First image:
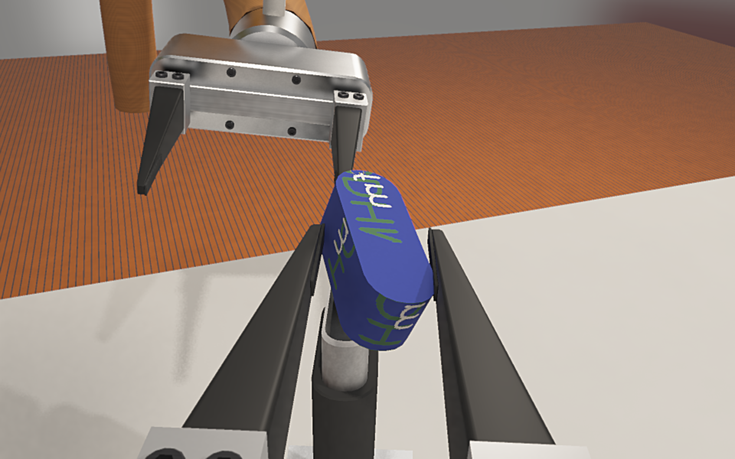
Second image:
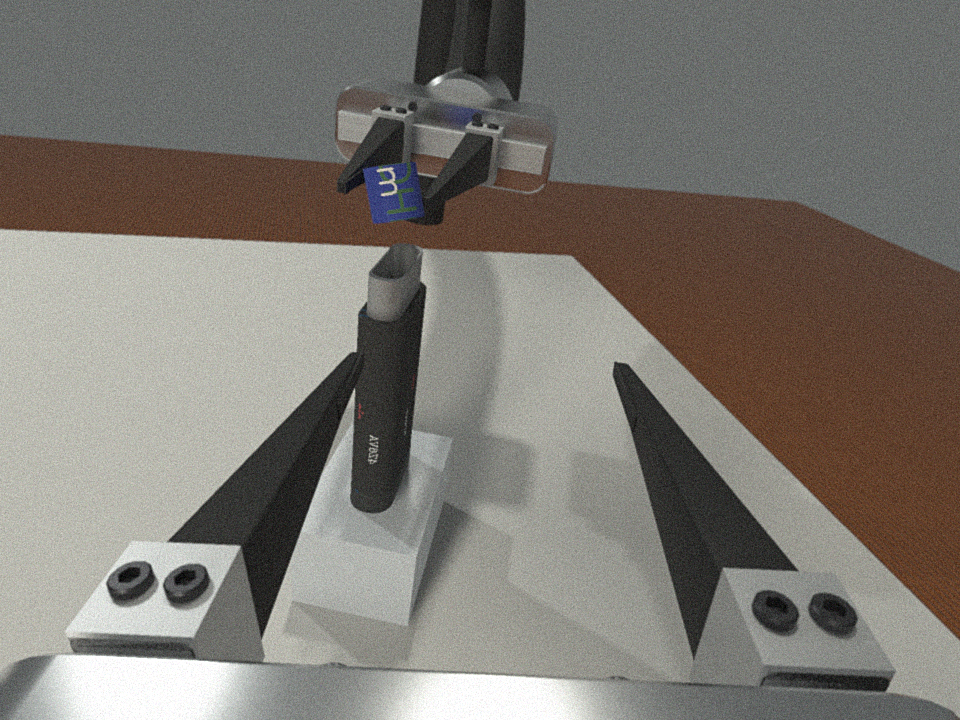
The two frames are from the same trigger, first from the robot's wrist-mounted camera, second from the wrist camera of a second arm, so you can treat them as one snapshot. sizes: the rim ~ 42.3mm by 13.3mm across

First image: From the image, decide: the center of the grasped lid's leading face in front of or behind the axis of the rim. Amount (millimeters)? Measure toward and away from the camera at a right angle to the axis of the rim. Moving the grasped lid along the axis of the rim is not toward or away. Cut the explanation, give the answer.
9.1 mm in front
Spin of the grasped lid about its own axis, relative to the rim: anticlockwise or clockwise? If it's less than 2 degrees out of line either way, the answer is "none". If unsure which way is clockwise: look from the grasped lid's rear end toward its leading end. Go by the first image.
anticlockwise
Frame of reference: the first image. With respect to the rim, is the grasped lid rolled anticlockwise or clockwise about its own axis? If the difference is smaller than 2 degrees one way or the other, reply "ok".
anticlockwise
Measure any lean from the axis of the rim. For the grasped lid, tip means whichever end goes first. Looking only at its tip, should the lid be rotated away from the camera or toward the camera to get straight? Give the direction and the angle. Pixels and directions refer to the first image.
Toward the camera, 12°
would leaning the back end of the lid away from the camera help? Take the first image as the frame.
yes
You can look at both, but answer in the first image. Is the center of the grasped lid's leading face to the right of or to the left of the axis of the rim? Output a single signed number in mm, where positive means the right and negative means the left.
3.3
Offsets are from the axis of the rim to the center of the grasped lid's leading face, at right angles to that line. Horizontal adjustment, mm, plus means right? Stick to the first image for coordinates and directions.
-3.3 mm
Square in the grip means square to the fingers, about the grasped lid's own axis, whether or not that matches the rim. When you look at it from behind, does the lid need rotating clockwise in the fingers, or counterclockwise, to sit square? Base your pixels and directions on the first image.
clockwise
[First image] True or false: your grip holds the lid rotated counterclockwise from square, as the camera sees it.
True
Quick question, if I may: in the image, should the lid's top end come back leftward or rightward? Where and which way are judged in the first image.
It should come back 17° leftward.
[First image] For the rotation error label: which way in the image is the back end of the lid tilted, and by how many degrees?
Right, 17°
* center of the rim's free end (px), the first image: [348, 300]
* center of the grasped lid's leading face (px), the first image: [360, 279]
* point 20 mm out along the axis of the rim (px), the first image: [349, 243]
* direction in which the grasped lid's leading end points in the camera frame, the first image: [-0.32, 0.71, 0.63]
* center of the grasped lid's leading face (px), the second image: [397, 218]
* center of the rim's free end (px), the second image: [397, 261]
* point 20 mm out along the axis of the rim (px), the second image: [401, 210]
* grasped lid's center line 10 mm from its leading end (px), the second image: [392, 191]
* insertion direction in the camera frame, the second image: [-0.14, 0.86, 0.50]
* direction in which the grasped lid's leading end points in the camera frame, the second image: [0.14, 0.95, 0.29]
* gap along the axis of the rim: 14.1 mm
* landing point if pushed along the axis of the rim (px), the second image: [394, 252]
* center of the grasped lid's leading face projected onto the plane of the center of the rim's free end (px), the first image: [359, 319]
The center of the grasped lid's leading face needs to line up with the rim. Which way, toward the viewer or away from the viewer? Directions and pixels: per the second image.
toward
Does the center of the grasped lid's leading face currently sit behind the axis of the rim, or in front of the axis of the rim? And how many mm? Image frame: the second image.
9.6 mm behind
